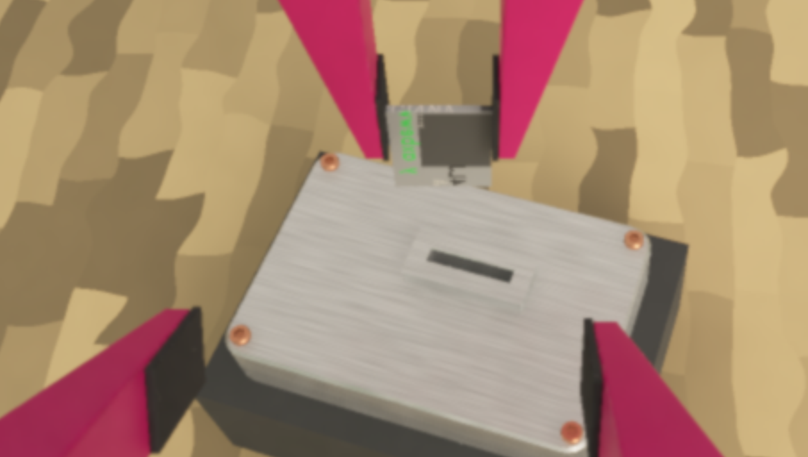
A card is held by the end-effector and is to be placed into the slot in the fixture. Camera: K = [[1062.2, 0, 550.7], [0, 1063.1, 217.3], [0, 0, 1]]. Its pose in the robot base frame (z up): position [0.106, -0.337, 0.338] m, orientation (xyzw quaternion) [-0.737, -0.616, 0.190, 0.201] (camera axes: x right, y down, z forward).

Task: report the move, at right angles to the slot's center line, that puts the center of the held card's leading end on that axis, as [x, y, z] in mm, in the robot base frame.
[-3.3, 2.4, 0.0]

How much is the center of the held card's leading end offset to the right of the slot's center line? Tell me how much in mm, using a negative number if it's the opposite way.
-2.6

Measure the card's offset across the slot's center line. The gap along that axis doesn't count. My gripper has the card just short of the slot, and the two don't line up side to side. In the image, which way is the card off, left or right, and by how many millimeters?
Left, 2.6 mm

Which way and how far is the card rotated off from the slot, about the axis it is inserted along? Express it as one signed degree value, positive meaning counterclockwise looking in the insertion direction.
+20.2°

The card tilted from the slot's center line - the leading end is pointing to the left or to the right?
Left

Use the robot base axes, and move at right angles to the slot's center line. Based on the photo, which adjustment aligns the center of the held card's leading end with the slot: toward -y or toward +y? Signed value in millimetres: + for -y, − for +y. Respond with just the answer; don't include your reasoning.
-2.4

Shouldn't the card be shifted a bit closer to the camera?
No

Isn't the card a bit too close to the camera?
Yes

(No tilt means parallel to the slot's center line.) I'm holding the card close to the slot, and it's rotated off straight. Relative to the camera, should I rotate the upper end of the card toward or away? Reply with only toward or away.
away

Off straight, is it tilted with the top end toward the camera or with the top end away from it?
Top toward

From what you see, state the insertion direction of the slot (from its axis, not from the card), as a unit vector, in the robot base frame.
[0.00, 0.00, -1.00]
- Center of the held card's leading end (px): (443, 183)
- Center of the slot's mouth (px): (469, 265)
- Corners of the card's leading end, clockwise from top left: (395, 180), (490, 179), (491, 186), (395, 187)
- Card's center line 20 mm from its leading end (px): (441, 138)
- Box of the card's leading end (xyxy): [395, 179, 491, 187]
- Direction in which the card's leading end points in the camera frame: [-0.06, 0.51, 0.86]
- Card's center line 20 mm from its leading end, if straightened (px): (433, 136)
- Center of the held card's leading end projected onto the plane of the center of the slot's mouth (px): (463, 276)
